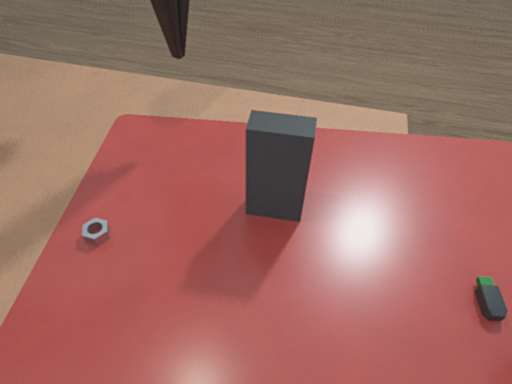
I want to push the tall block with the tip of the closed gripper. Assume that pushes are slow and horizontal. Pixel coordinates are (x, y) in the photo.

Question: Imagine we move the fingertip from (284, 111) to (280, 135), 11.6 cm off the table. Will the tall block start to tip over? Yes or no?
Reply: Yes
